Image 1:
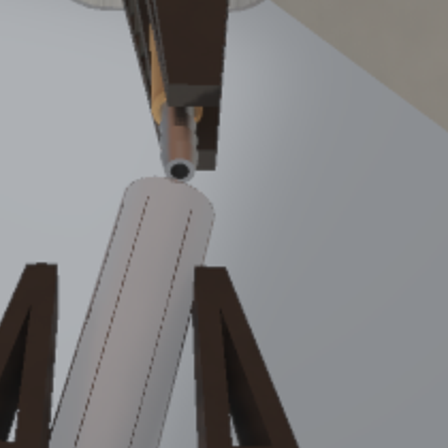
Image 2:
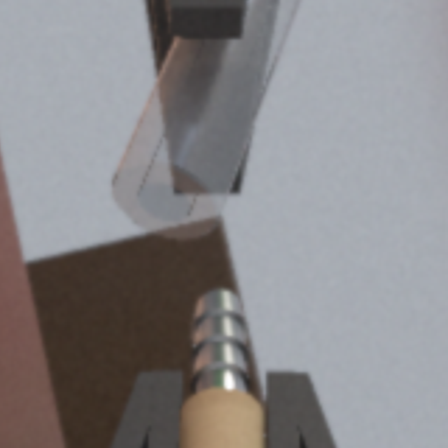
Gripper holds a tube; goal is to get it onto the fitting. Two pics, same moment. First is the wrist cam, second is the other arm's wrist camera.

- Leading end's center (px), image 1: x=169, y=204
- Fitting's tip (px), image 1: x=179, y=171
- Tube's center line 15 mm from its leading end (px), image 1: x=137, y=320
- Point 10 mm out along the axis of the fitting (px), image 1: x=182, y=222
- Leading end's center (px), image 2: x=164, y=202
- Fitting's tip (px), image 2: x=219, y=307
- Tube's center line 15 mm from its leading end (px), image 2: x=210, y=91
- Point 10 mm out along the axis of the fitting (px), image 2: x=217, y=237
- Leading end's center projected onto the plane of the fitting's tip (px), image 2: x=161, y=292
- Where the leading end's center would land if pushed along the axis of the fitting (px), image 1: x=167, y=138
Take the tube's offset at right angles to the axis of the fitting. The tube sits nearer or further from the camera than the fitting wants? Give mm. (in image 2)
Nearer, 2 mm.
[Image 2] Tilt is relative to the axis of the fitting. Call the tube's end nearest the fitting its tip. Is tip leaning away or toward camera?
away
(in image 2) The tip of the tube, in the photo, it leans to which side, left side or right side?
left
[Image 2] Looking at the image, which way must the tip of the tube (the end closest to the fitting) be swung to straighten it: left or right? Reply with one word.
right
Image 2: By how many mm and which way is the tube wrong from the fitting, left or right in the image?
5 mm left
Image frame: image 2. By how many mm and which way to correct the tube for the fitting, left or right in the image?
5 mm right
